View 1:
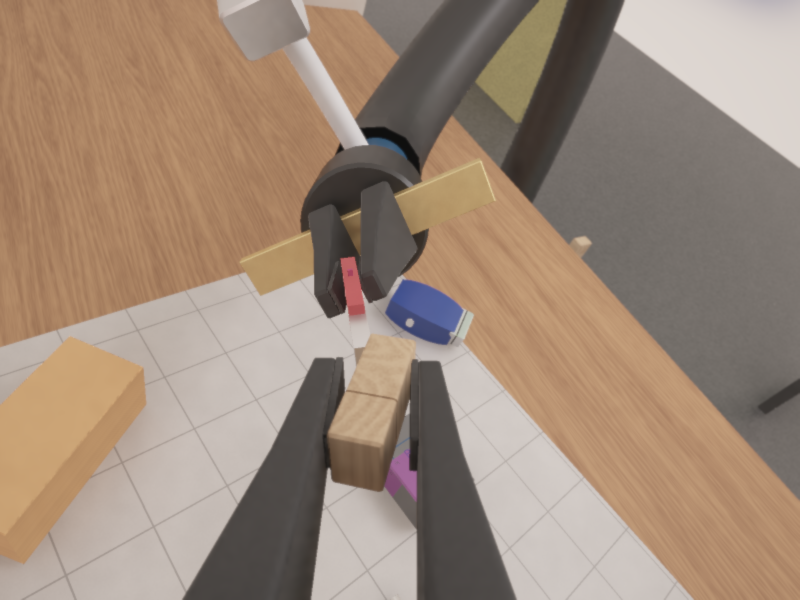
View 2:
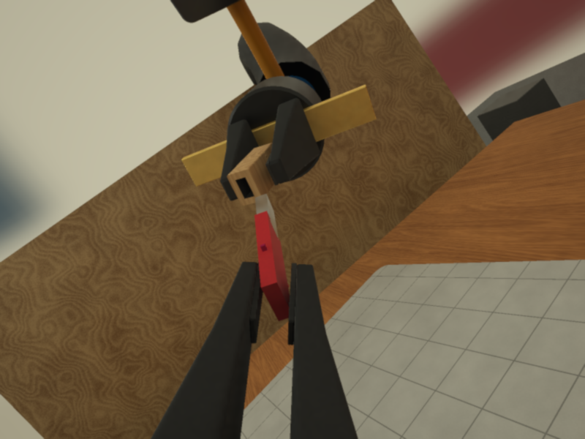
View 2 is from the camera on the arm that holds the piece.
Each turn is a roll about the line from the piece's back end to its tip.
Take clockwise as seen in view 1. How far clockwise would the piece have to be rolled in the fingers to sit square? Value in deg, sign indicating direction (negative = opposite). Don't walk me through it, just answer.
-19
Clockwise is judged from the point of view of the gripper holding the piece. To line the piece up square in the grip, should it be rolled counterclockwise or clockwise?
clockwise
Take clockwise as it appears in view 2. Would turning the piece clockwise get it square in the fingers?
yes
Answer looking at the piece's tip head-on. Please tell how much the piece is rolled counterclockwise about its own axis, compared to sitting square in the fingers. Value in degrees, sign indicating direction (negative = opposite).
-19
